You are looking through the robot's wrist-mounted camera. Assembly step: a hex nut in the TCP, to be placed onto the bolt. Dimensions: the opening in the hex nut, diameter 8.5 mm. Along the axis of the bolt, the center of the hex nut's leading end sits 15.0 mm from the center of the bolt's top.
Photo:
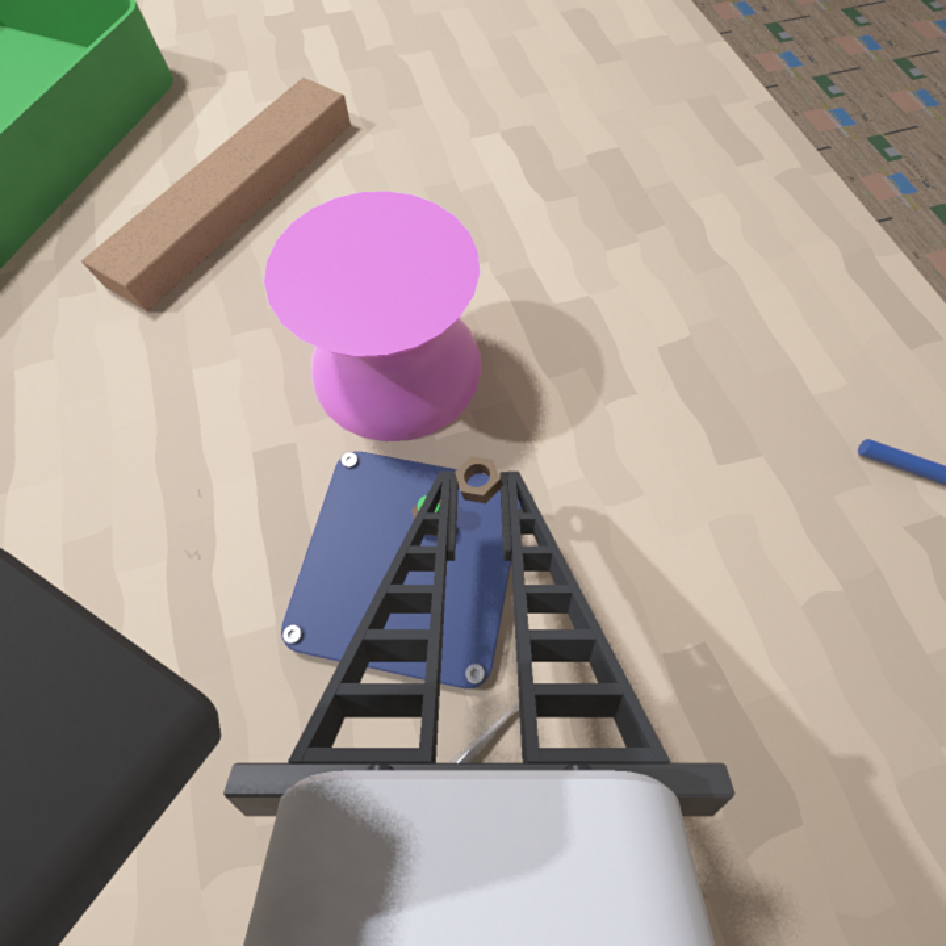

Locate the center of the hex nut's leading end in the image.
(480, 484)

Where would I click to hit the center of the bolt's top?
(428, 505)

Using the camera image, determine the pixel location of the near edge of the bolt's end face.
(429, 515)

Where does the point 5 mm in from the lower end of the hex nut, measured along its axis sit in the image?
(477, 477)

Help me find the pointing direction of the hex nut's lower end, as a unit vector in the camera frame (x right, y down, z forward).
[0.14, 0.44, 0.89]

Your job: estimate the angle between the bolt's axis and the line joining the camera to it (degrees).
20.6

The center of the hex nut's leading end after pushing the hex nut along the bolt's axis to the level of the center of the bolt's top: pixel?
(479, 500)

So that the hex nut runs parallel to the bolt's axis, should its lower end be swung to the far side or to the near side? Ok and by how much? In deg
5.5 deg to the far side

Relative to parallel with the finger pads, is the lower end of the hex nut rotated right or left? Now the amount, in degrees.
8.0 deg right

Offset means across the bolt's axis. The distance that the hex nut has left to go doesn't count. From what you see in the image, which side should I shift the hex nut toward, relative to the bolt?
The left

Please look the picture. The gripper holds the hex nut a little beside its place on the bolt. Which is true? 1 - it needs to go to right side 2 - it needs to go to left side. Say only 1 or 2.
2

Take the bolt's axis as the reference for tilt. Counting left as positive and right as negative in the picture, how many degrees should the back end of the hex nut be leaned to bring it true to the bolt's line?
-7.7°
